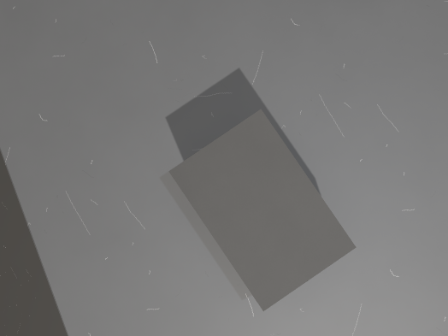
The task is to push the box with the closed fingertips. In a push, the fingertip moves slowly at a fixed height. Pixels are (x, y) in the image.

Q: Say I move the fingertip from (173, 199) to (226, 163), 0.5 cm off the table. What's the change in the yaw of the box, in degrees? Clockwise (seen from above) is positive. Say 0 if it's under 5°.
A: 29
